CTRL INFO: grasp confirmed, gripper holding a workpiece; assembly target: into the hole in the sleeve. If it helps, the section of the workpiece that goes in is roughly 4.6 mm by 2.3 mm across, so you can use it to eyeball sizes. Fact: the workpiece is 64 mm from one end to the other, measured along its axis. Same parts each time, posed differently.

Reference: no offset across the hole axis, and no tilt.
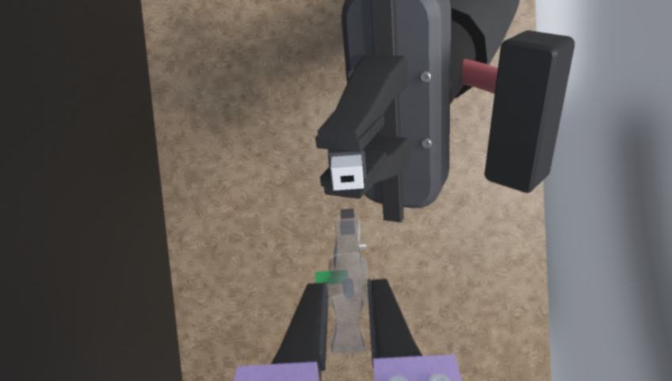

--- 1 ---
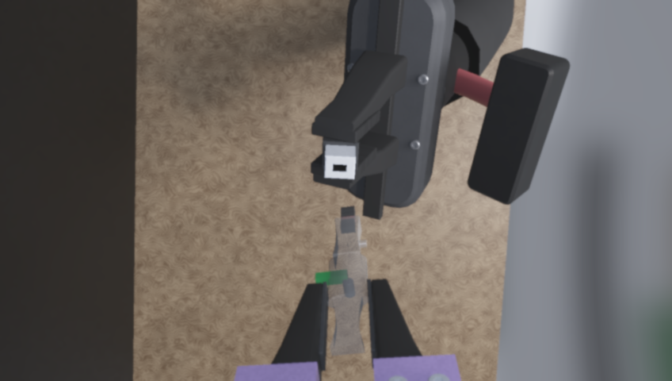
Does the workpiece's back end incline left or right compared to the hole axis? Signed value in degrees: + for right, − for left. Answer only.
0
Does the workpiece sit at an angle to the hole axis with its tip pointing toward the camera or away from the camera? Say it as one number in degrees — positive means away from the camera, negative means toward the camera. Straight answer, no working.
-1
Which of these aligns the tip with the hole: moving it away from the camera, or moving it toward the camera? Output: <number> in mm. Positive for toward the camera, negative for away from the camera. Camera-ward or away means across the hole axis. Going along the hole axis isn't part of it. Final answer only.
2
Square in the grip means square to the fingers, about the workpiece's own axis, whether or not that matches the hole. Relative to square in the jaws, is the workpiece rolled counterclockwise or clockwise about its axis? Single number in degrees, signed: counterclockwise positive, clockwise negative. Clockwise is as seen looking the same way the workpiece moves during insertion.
3
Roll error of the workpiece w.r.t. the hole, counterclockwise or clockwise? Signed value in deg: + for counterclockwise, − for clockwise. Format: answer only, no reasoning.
11
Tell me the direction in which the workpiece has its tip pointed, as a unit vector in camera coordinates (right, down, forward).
[0.02, -0.49, 0.87]

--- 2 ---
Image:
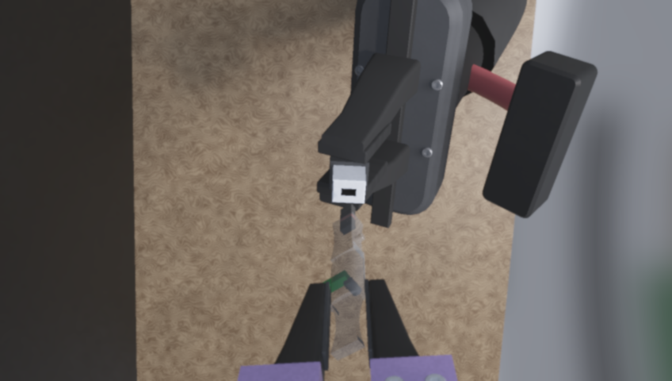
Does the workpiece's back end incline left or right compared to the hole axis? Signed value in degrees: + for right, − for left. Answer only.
0
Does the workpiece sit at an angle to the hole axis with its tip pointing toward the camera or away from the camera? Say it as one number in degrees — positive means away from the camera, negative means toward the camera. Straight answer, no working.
2
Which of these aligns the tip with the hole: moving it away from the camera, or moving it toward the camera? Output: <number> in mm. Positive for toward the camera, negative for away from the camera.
0
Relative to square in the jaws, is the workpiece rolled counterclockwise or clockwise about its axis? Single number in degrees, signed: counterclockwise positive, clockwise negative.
31
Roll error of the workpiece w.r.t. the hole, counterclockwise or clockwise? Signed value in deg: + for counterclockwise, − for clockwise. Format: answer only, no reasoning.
38
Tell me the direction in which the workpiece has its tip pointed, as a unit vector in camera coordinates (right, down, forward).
[0.02, -0.50, 0.87]

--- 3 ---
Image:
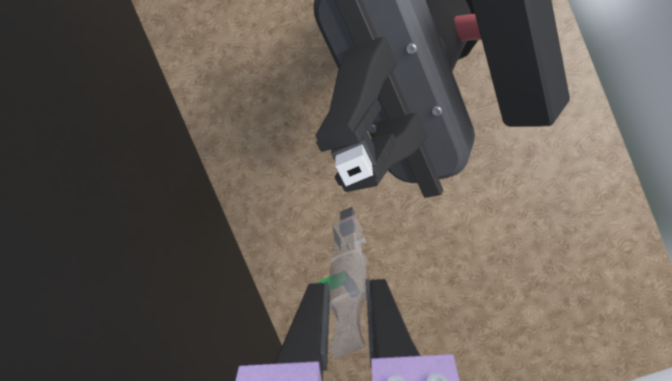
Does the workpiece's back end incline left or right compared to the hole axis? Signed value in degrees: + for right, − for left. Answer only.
0
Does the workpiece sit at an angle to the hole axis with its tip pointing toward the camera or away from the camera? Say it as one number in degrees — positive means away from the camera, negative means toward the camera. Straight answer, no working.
0
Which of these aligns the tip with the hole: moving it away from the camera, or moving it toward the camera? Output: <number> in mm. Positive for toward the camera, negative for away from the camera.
1
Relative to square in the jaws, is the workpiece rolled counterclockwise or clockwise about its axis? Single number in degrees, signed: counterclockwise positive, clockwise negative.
21
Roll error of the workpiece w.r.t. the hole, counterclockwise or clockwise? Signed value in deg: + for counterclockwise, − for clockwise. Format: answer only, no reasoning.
1
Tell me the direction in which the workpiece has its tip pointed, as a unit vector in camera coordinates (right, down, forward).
[0.02, -0.47, 0.88]
